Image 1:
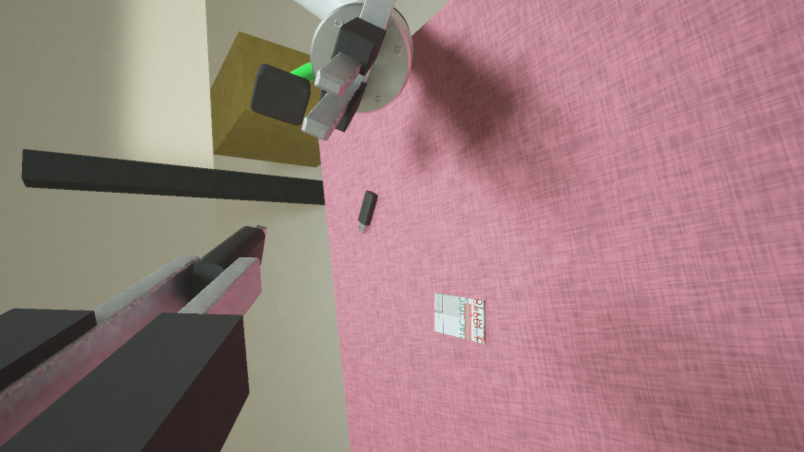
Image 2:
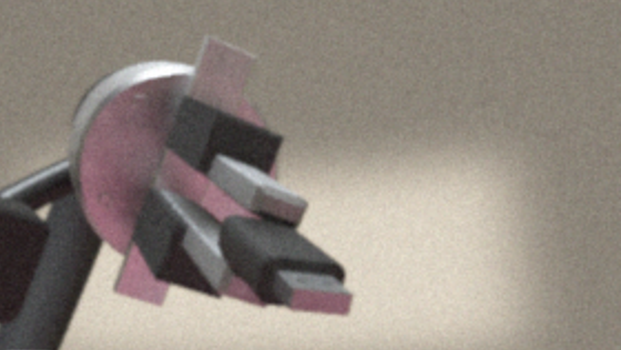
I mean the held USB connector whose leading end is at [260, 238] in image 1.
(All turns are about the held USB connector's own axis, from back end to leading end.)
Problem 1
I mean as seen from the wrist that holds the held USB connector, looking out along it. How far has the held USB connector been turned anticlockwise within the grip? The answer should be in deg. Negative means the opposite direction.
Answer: -11.8

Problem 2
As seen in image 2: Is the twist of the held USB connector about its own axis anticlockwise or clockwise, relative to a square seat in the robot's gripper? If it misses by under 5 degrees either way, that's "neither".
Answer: Anticlockwise

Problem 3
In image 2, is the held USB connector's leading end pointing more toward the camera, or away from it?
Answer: Toward

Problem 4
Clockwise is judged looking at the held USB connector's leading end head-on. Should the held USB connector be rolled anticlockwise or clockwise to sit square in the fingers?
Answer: Clockwise

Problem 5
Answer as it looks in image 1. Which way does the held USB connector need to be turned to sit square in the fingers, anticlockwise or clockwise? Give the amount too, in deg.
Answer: 11.8 degrees anticlockwise
